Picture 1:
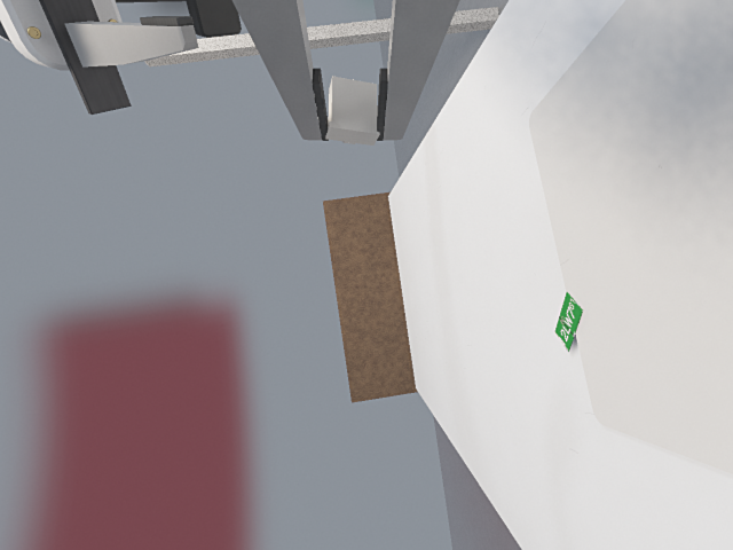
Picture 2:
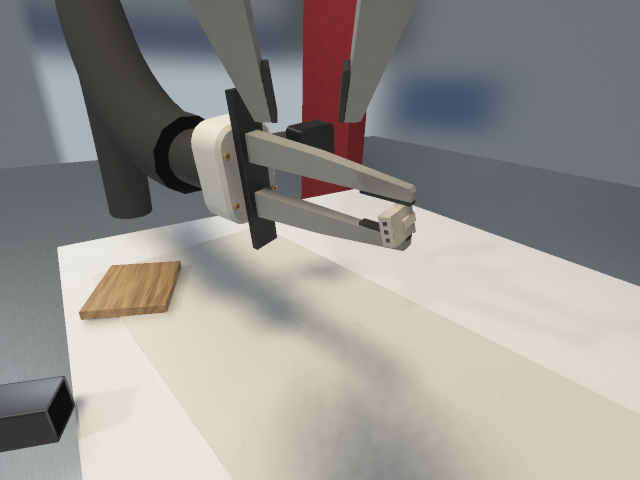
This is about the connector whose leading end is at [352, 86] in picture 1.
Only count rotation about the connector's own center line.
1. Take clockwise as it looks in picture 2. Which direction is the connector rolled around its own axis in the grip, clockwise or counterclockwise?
Counterclockwise
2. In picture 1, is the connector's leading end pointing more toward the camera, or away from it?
Away
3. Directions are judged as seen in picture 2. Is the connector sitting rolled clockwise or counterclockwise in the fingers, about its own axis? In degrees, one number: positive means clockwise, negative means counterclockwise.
-14
